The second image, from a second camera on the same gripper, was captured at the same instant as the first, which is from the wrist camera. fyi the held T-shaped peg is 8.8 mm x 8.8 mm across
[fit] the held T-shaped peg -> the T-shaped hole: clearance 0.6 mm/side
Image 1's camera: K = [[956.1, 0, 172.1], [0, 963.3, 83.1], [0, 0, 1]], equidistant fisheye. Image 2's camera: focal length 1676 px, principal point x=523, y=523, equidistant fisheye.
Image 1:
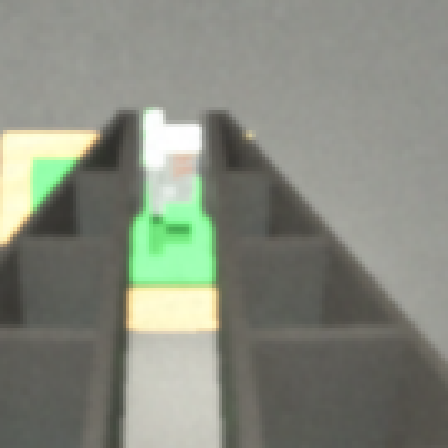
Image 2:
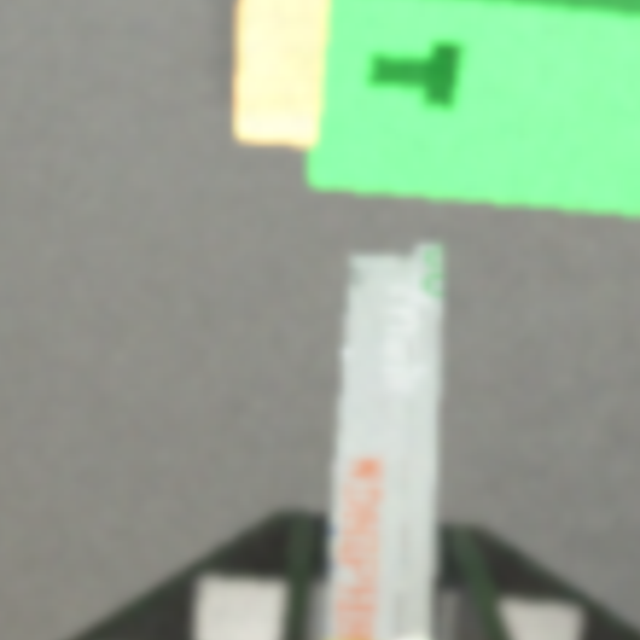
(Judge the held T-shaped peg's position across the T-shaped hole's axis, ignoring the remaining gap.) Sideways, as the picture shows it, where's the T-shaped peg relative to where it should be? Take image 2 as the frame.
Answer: Too far left
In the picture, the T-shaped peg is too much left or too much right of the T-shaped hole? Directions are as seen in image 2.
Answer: Too much left
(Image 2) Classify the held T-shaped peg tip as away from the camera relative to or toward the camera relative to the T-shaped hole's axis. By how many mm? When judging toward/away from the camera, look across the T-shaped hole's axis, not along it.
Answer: 3.9 mm away
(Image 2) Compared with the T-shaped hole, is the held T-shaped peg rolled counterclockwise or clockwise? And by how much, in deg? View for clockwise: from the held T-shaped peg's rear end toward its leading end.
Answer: 0°
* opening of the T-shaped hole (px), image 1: x=170, y=233
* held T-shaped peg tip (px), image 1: x=172, y=195
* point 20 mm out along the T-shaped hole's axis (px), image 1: x=168, y=218
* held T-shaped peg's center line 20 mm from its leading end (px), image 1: x=172, y=173
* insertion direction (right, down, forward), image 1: [0.02, 0.31, 0.95]
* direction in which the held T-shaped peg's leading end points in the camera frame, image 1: [0.00, 0.31, 0.95]
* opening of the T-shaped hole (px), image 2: x=414, y=73
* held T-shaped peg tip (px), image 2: x=395, y=268
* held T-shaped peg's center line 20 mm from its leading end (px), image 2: x=386, y=426
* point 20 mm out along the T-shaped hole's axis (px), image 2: x=409, y=203
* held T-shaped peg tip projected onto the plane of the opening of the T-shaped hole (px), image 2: x=402, y=98
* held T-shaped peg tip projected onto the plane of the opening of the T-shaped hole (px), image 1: x=174, y=216
